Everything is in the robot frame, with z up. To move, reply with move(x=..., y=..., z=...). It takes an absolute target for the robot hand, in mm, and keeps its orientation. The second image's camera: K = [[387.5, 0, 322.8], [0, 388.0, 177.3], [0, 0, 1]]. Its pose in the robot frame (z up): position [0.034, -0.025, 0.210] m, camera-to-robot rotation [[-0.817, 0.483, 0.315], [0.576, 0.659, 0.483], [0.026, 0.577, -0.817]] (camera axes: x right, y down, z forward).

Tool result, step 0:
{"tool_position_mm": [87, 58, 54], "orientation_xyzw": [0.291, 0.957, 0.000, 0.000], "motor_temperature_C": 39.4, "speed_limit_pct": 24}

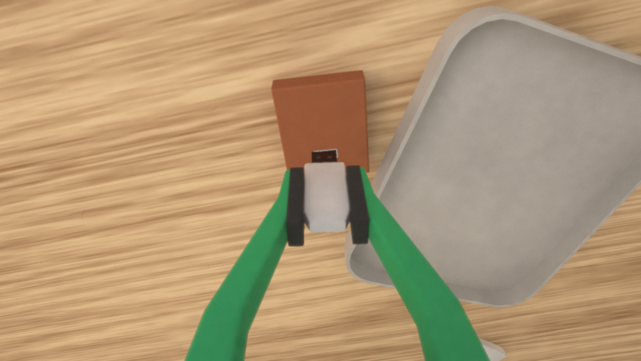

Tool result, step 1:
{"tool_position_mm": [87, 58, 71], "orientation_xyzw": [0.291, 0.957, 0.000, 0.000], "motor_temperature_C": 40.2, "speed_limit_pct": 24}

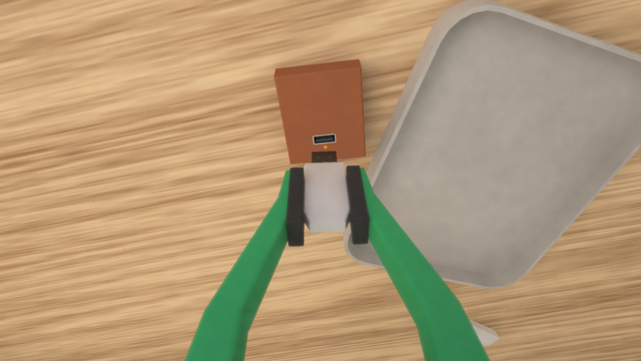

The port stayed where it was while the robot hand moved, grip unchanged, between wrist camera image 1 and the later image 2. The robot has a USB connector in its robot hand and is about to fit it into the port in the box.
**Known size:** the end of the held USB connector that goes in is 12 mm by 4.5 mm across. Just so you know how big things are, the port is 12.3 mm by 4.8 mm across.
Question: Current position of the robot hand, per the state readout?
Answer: [87, 58, 71]
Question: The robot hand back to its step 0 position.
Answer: move(x=87, y=58, z=54)
